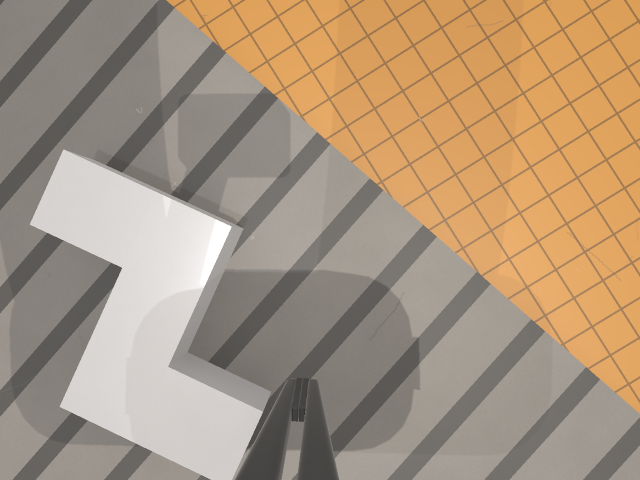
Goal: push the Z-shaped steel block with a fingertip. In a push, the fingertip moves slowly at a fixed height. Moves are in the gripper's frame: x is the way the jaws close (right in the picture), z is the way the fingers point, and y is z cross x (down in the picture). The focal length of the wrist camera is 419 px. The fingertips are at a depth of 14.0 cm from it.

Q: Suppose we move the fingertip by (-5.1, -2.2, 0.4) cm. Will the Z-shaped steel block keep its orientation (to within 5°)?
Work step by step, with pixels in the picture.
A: The push goes from (302, 384) to (154, 314).
In the picture, it goes mostly left.
The center of mass is at (156, 312). Projected to the push's height, it's at (150, 314).
The push's line passes through the center of mass.
Pushing left, through the center of mass, slides it with almost no turn.
Answer: Yes

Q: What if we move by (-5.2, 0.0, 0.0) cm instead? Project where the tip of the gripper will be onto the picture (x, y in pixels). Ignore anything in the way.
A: (149, 381)

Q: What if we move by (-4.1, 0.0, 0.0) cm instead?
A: (183, 381)

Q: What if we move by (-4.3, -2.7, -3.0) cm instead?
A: (125, 345)
